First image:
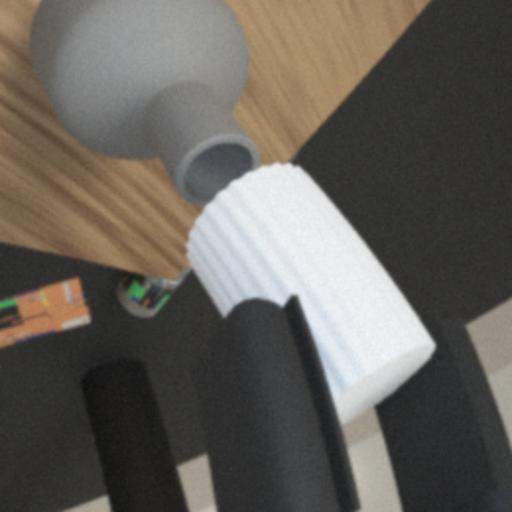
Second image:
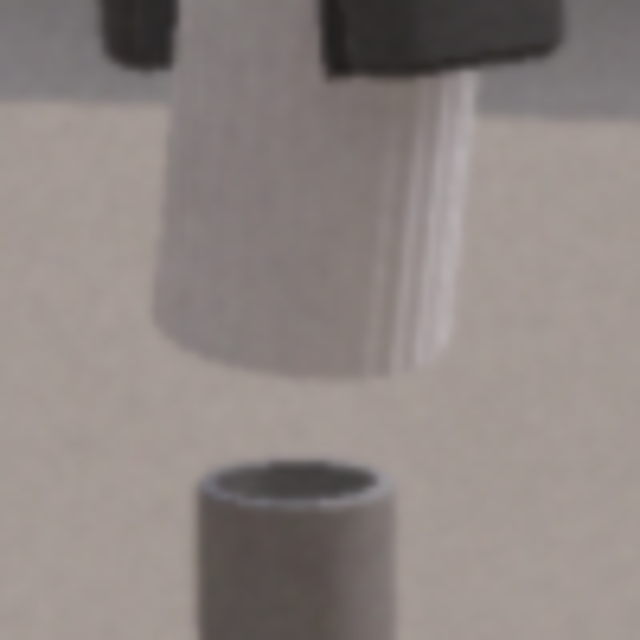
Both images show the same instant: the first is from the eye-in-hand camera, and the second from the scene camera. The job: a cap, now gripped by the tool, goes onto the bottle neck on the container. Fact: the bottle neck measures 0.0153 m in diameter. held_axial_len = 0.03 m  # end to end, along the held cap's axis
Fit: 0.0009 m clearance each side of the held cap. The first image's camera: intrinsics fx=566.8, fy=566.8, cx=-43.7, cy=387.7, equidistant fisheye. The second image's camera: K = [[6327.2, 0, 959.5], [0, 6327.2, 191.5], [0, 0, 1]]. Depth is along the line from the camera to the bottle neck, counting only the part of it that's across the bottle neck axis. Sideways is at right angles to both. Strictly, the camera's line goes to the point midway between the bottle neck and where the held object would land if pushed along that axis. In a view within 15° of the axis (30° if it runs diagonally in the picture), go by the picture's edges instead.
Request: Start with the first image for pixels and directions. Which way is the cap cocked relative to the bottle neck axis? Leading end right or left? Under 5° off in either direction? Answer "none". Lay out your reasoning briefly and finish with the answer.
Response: Leading end at (250, 222)
30 mm back along its center line: (365, 395)
If it were straight, that would be at (340, 404)
The difference has a component of 27.2 px right
At about 7.62 px/mm, that's 27.2 / 7.62 = 3.6 mm
Its back end leans asin(3.6 / 30) = 7° that way, so its leading end points left
Answer: left
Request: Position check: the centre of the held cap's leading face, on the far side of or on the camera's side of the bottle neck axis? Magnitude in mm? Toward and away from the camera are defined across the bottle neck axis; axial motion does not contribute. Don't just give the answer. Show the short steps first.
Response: The first image: leading end at (250, 222), bottle neck at (219, 172)
The second image: leading end at (300, 328), bottle neck at (295, 481)
Let g be the gap along the axis, d the offset away from the first image's camera, and s the offset to the right in the first image
s ≈ 0.2 mm
In the first image it looks 8.5 mm out along the axis: 0.76 g + 0.65 d = 8.5
In the second image it looks 11.7 mm out along the axis: 0.97 g - 0.25 d - 0.05 s = 11.7
Solving: g = 11.9 mm, d = -0.8 mm
Answer: 0.8 mm to the camera's side
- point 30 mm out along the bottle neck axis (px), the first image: (303, 326)
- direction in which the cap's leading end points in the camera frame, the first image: [-0.28, -0.83, 0.48]
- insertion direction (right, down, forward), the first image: [-0.13, -0.87, 0.48]
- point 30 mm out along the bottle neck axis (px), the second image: (293, 96)
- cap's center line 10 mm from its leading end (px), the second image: (312, 204)
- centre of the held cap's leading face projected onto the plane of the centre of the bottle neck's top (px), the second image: (300, 478)
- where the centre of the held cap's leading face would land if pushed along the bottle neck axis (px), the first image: (218, 169)
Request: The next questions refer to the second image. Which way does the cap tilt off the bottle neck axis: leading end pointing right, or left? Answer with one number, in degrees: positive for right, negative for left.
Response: -6
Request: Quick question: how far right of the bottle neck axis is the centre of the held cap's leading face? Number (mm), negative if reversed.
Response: 0.4
